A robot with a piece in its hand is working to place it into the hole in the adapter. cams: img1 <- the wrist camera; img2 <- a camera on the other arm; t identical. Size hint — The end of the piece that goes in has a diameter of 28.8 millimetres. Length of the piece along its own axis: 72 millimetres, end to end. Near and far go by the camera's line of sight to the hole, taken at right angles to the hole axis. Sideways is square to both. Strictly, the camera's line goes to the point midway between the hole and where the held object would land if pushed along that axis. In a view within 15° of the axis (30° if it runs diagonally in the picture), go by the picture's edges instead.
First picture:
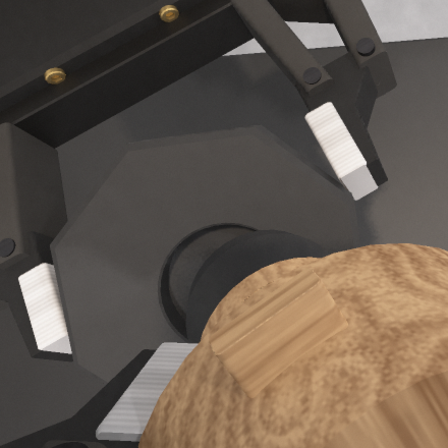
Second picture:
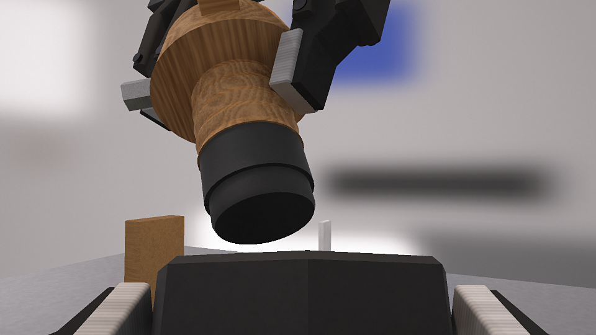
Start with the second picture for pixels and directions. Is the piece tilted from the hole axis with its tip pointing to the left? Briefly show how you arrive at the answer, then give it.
Tip at x=265, y=220
50 mm back along its center line: x=239, y=96
If it were straight, that would be at x=270, y=63
The difference has a component of 33.8 px to the left
At about 3.03 px/mm, that's 33.8 / 3.03 = 11.2 mm
Its back end leans asin(11.2 / 50) = 13° that way, so its tip points to the right
So: no

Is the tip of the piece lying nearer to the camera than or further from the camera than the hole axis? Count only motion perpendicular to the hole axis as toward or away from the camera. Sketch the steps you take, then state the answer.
The second picture: tip at x=265, y=220, hole at x=295, y=266
The first picture: tip at x=259, y=294, hole at x=228, y=289
Let g be the gap along the axis, d the offset away from the second picture's camera, and s the offset to the right in the second picture
s ≈ -8.1 mm
In the second picture it looks 11.9 mm out along the axis: 1.0 g - 0.07 d = 11.9
In the first picture it looks 6.1 mm across the axis (right is positive): 0.85 d - 0.52 s = 6.1
Solving: g = 12.1 mm, d = 2.2 mm
So: further

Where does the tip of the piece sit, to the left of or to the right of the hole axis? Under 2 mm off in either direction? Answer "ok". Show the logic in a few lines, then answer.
Tip at x=265, y=220, hole at x=295, y=266
Gap along the axis ≈ 12.1 mm
Pushed straight in, it lands at x=264, y=266
Its miss has a component of 31.2 px to the left
Scale that way ≈ 3.86 px/mm
Offset = 31.2 / 3.86 = 8.1 mm
So: left

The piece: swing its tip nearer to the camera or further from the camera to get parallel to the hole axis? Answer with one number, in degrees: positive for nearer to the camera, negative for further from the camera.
-18

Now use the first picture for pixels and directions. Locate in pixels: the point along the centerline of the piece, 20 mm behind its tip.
x=290, y=339

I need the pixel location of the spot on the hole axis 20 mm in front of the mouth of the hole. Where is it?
x=212, y=320

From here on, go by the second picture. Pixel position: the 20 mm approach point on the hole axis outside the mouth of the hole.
x=295, y=190

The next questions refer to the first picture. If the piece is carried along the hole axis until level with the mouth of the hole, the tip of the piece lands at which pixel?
x=264, y=277

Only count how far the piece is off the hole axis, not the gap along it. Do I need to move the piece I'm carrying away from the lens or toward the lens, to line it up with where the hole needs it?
I need to move it away from the lens.

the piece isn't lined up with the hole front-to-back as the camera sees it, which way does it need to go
back, away from the camera
